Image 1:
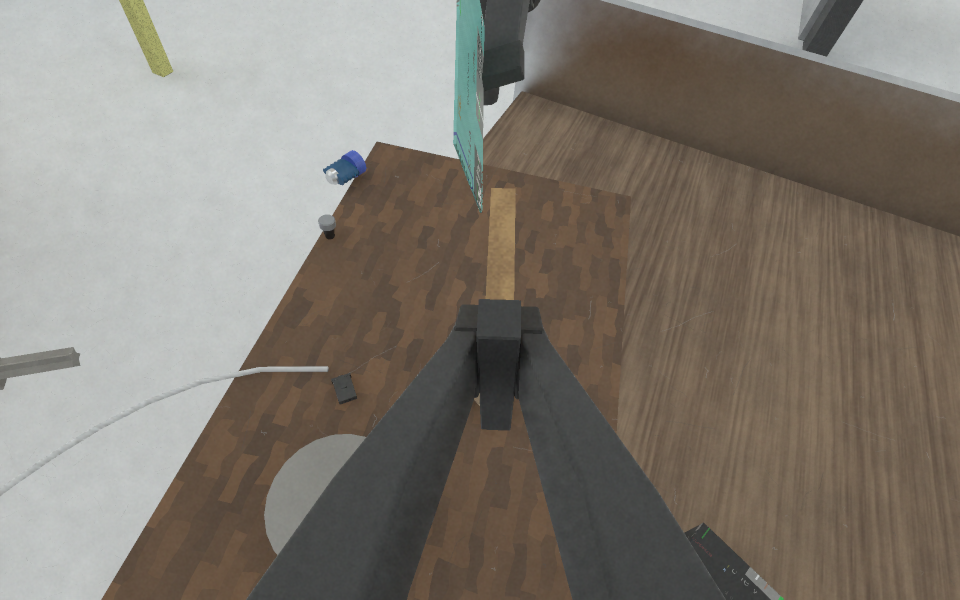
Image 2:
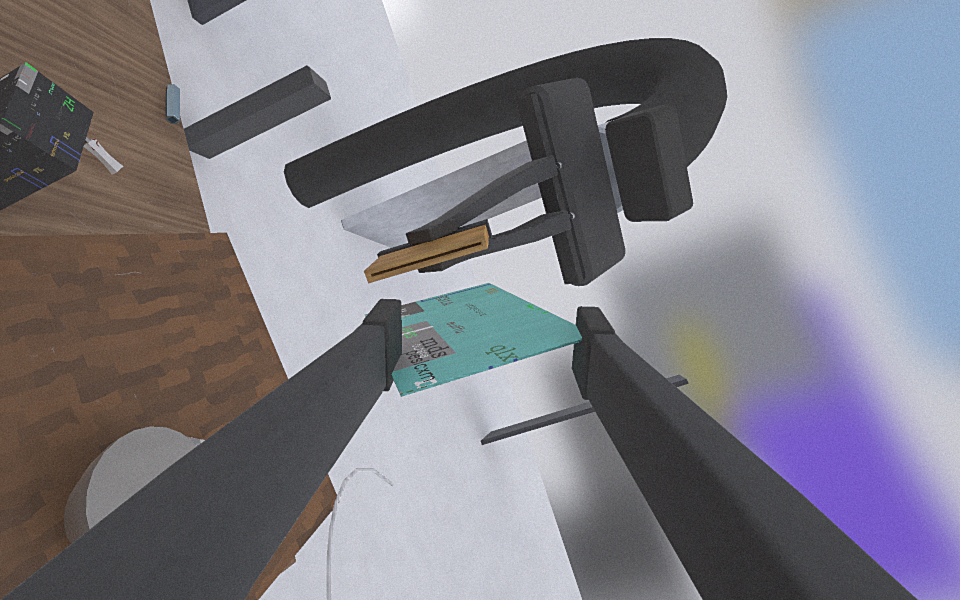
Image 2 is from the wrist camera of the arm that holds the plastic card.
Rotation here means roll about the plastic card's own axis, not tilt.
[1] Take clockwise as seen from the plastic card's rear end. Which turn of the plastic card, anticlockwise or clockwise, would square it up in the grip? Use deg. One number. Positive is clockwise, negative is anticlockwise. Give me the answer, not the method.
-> 13

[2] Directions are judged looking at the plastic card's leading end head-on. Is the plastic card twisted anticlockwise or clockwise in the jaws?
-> clockwise

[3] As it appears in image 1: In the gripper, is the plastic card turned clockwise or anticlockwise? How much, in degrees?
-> 13 deg clockwise
